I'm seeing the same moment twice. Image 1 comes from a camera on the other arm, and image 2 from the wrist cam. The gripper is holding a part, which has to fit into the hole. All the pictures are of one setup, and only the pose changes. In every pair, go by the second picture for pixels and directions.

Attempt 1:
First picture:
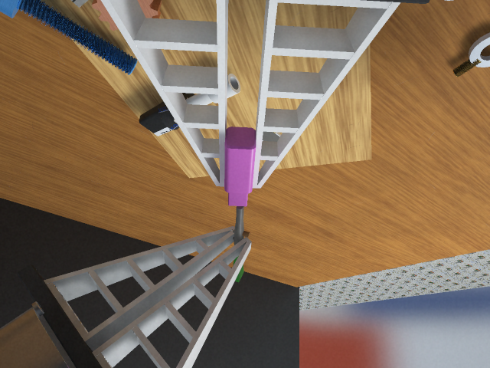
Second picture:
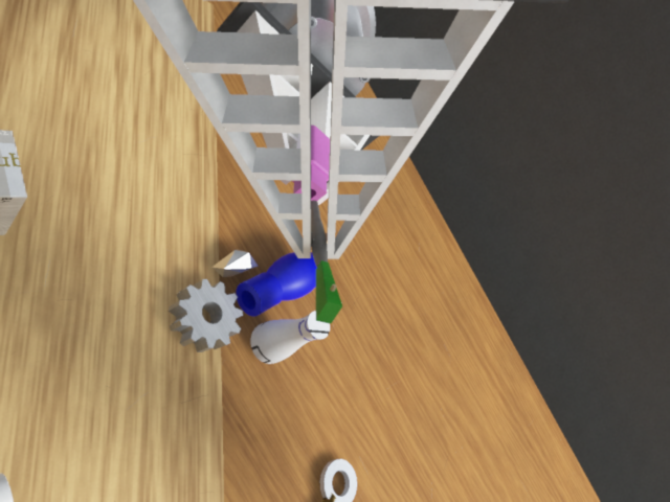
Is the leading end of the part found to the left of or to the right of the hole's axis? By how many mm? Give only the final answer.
1 mm right
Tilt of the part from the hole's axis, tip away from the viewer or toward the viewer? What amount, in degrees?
5 deg away
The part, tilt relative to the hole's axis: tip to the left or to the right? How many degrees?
5 deg left
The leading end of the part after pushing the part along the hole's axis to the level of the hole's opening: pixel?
x=313, y=195

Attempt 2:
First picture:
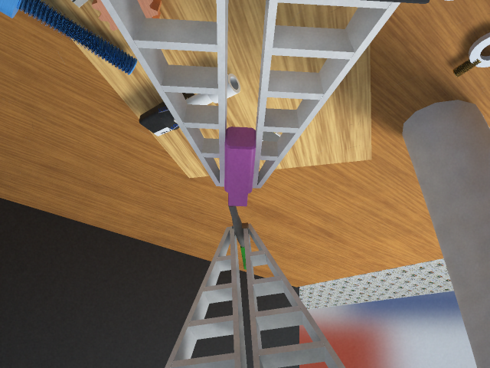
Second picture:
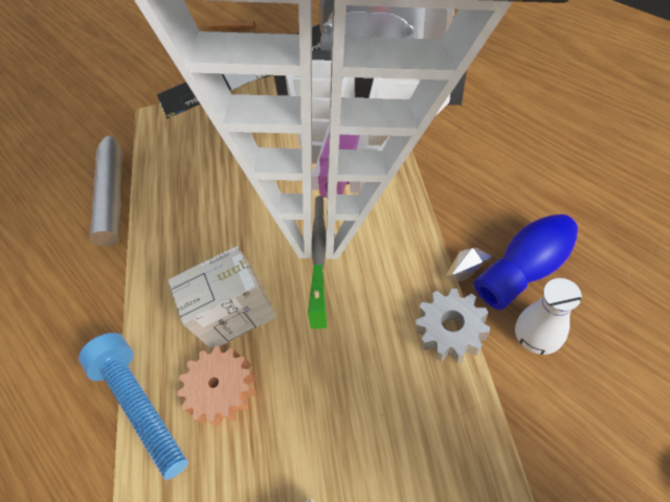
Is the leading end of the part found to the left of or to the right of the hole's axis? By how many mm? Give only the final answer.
2 mm left
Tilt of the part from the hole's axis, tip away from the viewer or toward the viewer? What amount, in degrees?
4 deg away
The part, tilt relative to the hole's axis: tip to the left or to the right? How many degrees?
11 deg left
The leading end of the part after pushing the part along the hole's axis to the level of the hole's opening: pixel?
x=322, y=189

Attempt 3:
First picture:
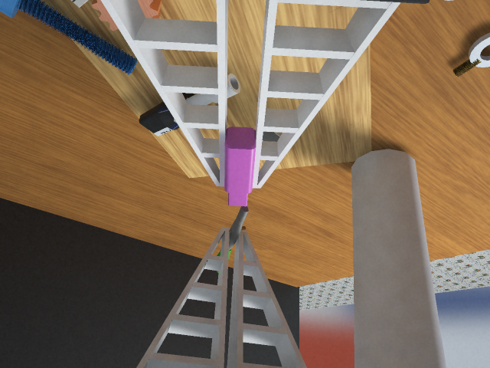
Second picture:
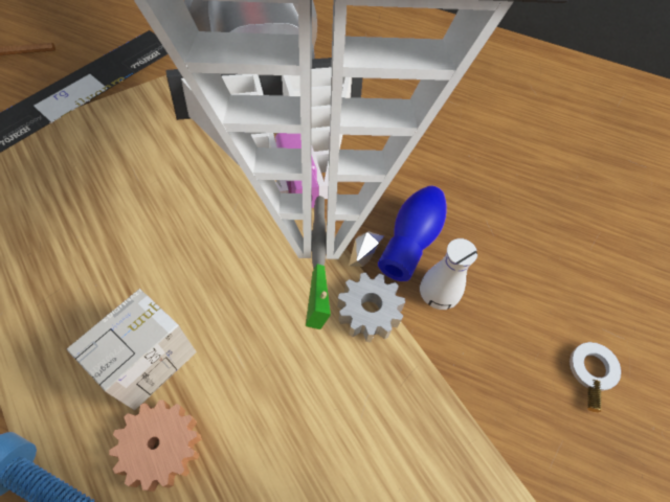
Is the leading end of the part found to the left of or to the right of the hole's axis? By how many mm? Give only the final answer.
4 mm right
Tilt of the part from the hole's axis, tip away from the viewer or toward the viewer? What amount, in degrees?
4 deg away
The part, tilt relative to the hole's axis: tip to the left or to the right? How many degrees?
13 deg right
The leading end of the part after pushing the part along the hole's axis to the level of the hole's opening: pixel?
x=316, y=192

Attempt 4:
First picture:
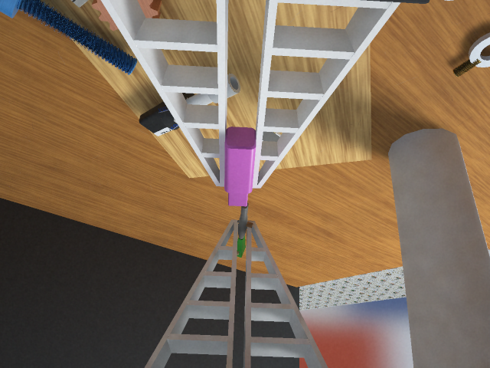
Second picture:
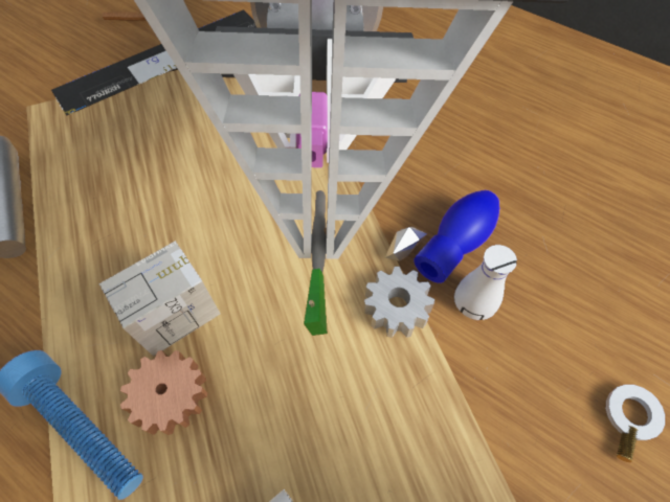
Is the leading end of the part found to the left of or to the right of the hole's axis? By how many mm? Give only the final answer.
3 mm right
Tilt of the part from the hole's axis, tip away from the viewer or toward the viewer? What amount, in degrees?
8 deg toward
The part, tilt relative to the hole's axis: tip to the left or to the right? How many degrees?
1 deg right
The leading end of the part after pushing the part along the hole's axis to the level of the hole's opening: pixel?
x=321, y=172
